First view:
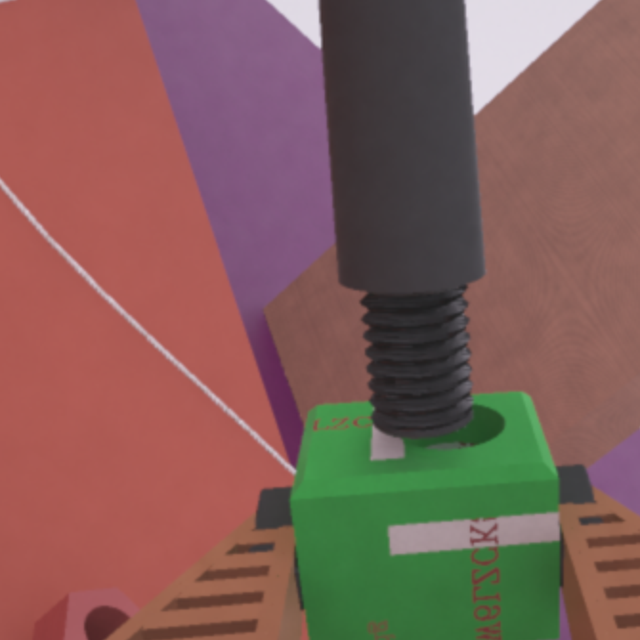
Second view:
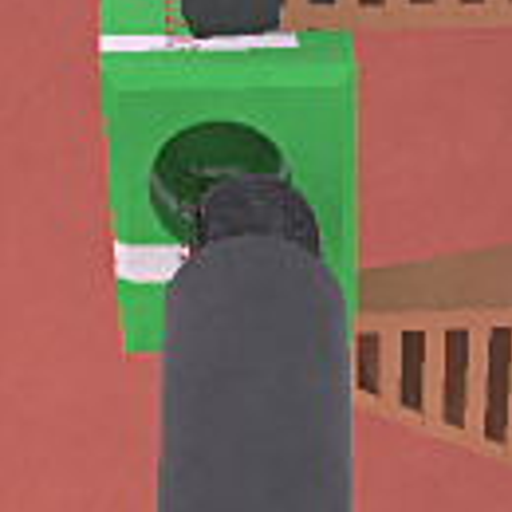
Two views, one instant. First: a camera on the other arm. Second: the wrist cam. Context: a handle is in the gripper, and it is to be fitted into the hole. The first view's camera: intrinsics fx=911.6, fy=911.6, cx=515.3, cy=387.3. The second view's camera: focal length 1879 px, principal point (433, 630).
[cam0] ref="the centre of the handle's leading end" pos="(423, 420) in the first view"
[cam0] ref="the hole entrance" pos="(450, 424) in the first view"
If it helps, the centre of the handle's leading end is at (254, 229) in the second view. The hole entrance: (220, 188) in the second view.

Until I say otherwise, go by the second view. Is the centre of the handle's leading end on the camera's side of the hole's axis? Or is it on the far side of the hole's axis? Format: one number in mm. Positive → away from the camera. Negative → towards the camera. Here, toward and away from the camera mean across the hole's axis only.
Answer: +4.5
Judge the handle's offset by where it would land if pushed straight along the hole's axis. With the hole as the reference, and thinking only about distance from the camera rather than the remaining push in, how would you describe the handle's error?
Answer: Further from the camera than the target
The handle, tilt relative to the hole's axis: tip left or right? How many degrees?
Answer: Right, 3°
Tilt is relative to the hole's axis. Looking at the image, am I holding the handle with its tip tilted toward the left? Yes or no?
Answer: No
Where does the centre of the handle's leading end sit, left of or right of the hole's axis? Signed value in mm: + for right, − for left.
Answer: +3.6
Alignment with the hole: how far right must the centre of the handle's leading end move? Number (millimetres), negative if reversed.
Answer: -3.6
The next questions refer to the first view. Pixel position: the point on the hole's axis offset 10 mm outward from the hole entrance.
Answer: (447, 366)
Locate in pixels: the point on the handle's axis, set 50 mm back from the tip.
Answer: (397, 74)
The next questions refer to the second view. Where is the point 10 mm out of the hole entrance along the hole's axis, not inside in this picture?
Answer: (223, 224)
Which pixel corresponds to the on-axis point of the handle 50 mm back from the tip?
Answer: (255, 452)
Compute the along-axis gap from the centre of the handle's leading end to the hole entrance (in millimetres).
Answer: 2.9 mm
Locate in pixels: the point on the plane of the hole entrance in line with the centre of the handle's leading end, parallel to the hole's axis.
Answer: (253, 219)
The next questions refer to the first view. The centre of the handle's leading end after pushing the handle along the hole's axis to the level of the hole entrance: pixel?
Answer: (424, 437)
